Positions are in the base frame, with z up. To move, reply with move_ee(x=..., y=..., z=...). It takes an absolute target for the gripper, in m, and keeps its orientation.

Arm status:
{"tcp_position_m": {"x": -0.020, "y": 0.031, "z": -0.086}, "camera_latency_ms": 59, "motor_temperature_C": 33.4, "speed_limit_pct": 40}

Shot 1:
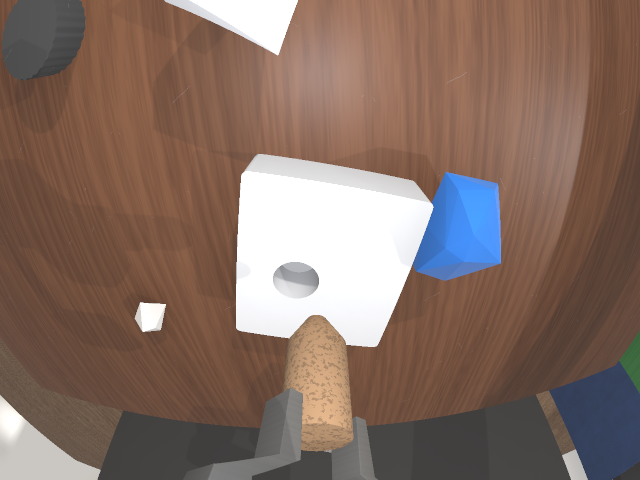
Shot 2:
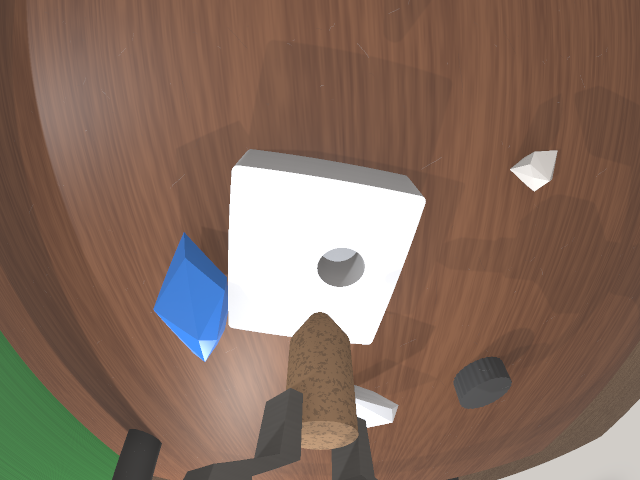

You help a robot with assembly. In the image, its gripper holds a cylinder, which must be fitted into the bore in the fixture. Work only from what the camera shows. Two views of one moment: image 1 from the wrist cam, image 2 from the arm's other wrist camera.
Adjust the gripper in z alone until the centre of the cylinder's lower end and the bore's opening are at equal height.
move_ee(x=-0.020, y=0.031, z=-0.121)
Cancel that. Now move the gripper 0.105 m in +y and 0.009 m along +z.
move_ee(x=-0.020, y=0.136, z=-0.077)
